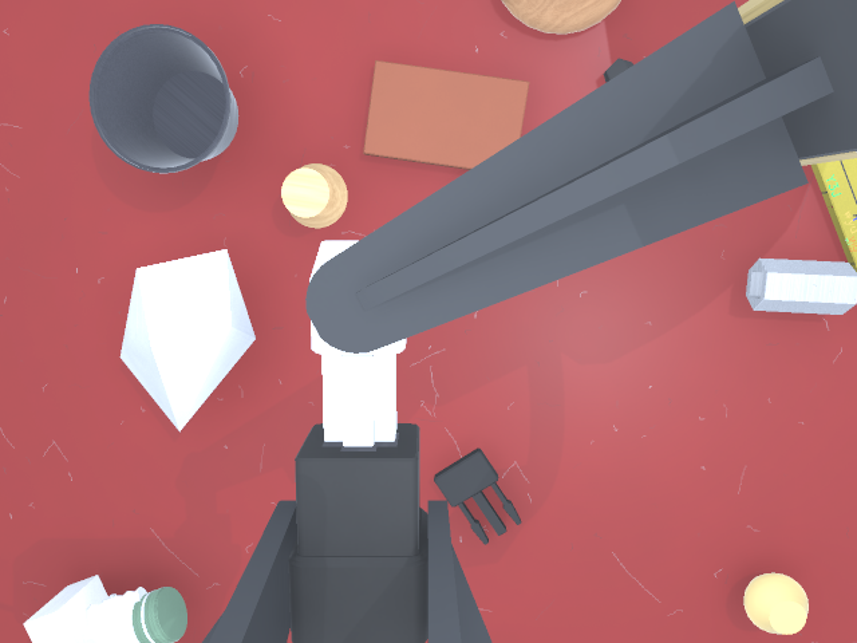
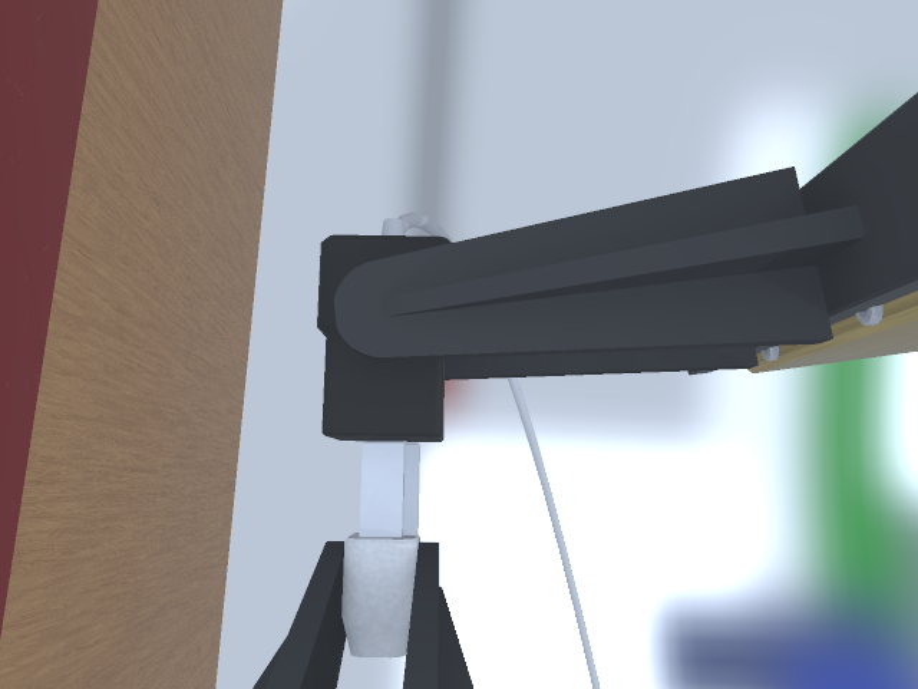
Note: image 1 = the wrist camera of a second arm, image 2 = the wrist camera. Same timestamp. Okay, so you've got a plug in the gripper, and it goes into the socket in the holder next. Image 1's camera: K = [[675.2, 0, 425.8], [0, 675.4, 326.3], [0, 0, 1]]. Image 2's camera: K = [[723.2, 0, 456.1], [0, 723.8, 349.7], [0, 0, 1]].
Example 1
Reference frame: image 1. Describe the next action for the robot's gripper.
It's lined up and straight, so slide it straight in.
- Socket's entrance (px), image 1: (361, 439)
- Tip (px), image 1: (361, 436)
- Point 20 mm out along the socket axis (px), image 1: (359, 322)
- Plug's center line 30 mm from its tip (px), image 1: (358, 256)
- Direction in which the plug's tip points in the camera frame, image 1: [0.00, 0.99, 0.16]
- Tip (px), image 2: (386, 442)
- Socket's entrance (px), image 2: (386, 439)
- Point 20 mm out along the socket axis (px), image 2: (383, 563)
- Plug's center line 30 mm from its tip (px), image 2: (381, 632)
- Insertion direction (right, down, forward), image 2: [0.01, -0.99, 0.17]
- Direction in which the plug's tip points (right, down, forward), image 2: [0.01, -0.99, 0.17]
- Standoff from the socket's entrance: 0.6 mm
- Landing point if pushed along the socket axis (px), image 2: (386, 439)
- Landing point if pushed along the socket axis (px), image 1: (361, 439)
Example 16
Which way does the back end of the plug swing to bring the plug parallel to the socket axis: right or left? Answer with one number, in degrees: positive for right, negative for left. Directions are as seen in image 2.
0
